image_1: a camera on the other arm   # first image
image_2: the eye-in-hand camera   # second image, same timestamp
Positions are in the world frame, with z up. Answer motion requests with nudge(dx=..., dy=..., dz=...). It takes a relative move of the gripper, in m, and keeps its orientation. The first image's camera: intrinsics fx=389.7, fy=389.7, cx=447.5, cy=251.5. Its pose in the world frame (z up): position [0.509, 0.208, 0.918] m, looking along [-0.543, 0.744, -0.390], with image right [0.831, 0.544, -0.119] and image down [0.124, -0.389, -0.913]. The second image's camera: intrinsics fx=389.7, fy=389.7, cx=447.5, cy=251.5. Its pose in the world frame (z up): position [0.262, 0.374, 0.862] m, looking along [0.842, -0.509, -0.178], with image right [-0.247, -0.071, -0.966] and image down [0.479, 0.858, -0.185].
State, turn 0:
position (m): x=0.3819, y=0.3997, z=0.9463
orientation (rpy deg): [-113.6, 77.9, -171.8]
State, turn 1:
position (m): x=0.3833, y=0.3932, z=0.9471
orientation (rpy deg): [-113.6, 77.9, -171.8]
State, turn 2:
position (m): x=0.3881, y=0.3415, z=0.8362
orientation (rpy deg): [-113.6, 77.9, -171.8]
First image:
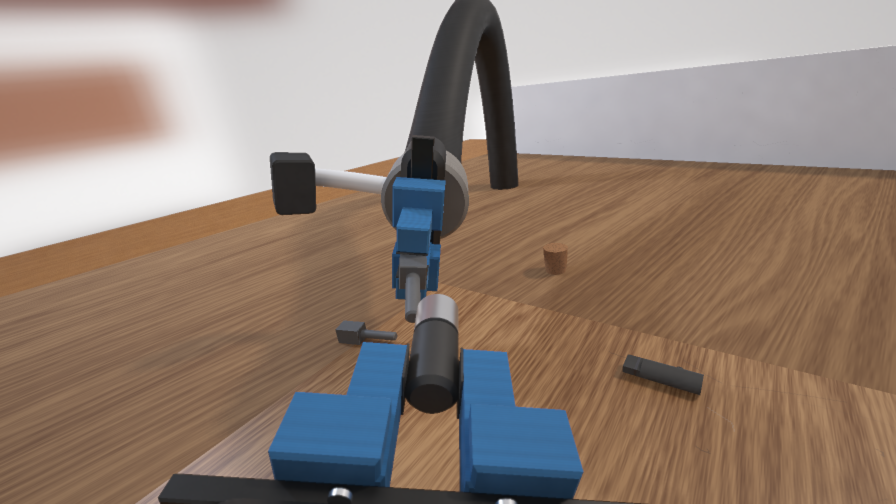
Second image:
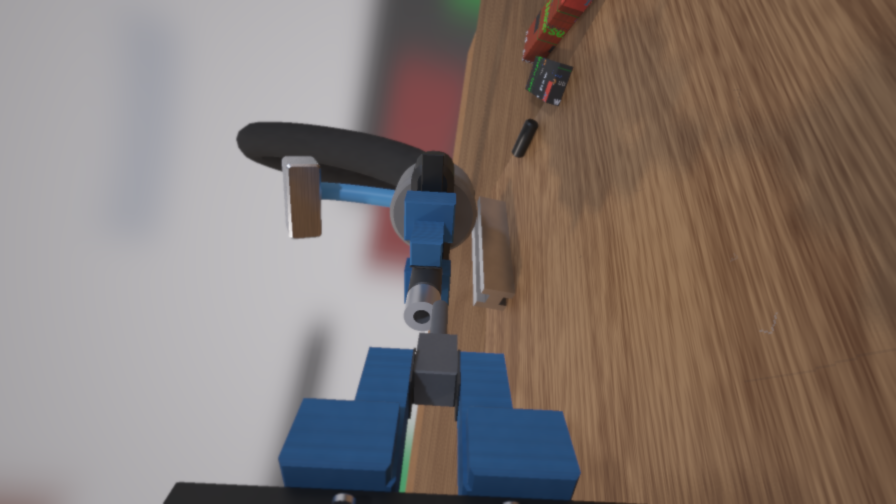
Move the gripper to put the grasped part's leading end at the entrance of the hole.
nudge(dx=0.0126, dy=0.0013, dz=0.0056)
